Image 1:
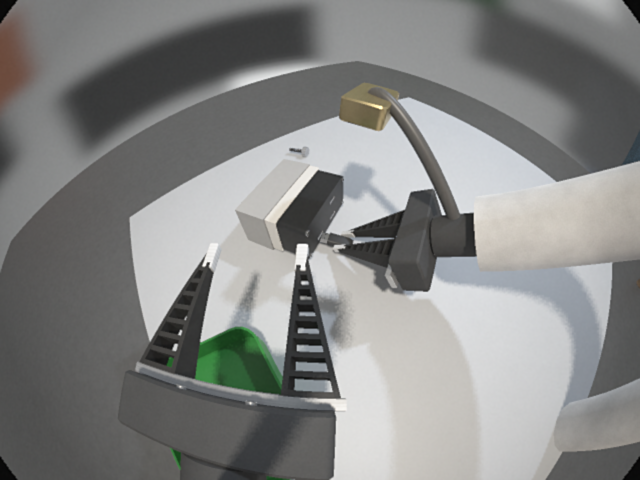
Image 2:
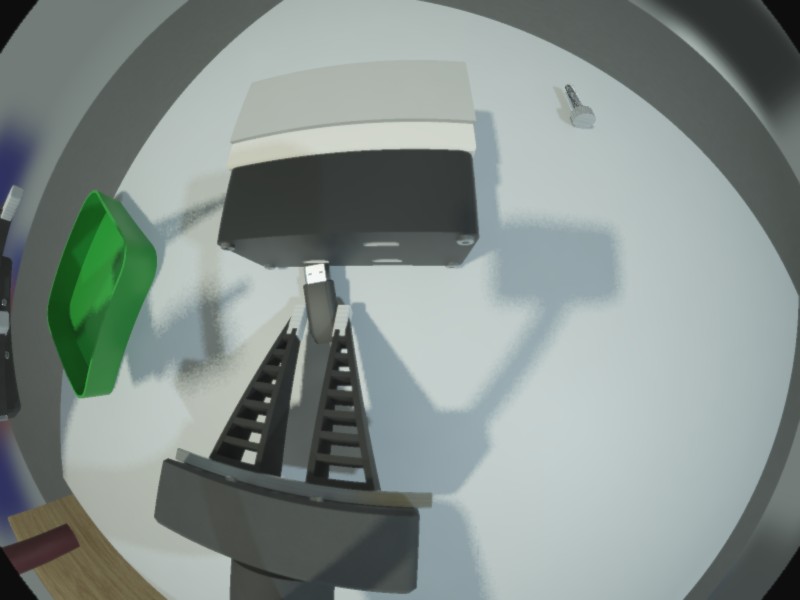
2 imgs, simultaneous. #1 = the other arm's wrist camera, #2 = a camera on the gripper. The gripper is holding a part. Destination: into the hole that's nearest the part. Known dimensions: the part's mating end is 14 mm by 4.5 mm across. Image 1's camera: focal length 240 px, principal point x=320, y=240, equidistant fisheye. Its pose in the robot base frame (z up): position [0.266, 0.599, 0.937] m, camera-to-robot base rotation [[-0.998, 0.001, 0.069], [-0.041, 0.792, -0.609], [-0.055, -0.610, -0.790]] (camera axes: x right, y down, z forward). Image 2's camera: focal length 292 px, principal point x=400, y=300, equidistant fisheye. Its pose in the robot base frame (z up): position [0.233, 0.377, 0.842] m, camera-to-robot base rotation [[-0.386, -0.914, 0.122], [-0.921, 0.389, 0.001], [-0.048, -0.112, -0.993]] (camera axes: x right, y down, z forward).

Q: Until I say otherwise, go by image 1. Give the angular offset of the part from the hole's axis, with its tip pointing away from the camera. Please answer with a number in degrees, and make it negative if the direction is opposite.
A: -12
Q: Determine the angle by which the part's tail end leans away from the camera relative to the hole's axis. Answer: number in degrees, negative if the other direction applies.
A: +12
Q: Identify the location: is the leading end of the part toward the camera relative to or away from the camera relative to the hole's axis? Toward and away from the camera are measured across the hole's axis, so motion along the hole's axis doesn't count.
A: Away
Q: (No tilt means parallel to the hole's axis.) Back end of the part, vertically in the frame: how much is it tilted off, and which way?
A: 3°, up
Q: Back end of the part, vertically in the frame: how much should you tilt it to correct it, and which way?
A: 3°, down
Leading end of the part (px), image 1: x=321, y=236
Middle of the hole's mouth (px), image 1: x=320, y=234
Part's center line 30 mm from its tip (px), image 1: x=344, y=242
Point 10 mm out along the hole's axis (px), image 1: x=327, y=237
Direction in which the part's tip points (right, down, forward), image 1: [-0.96, -0.27, 0.10]
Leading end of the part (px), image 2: x=315, y=265
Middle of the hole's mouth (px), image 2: x=314, y=261
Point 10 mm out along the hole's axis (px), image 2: x=313, y=280
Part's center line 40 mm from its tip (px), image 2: x=327, y=341
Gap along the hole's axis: 0.002 m
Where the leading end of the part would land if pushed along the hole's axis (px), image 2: x=316, y=262
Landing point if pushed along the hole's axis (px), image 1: x=320, y=235
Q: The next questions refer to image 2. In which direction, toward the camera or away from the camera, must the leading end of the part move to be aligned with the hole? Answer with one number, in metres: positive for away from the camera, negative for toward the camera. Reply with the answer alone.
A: -0.002
